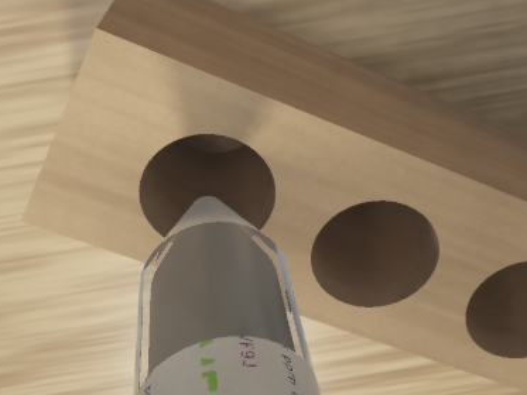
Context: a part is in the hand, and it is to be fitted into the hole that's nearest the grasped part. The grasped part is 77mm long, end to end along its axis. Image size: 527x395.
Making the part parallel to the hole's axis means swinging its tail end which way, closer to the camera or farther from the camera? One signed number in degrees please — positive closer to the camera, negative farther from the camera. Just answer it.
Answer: -1

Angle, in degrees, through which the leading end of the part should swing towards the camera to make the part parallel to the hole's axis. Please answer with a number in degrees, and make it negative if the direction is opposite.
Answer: 1

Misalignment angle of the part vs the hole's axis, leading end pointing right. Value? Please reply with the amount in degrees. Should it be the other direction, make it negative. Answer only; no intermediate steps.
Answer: -6

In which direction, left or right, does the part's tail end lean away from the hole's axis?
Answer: right

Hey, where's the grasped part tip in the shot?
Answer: (207, 209)

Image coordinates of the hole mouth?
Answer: (207, 194)

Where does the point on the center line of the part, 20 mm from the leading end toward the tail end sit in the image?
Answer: (215, 294)

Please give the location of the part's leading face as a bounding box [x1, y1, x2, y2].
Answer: [191, 195, 222, 222]

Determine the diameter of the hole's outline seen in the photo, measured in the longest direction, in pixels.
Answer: 137

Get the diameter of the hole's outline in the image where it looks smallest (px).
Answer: 116

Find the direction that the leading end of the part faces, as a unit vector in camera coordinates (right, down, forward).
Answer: [-0.15, -0.36, 0.92]

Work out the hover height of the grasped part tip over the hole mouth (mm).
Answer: 4.3

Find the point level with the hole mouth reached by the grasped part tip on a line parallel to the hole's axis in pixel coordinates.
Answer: (208, 194)

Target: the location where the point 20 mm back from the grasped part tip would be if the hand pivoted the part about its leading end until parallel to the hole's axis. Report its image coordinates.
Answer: (199, 296)
